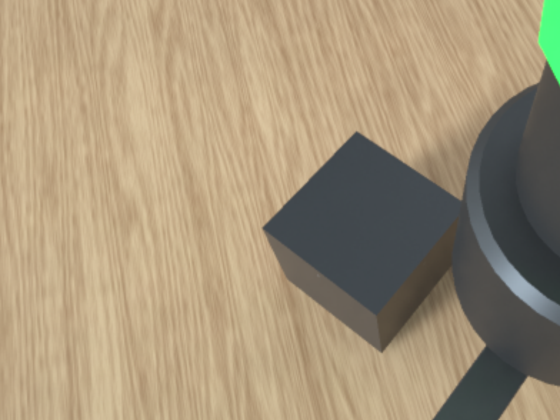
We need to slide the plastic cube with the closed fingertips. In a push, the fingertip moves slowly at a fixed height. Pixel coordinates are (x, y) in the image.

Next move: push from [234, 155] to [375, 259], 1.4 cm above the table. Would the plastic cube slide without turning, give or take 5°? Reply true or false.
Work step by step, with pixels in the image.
In the image, it goes mostly right.
The center of mass is at [369, 245]. Projected to the push's height, it's at [370, 256].
The push's line passes through the center of mass.
Pushing right, through the center of mass, slides it with almost no turn.
Answer: true
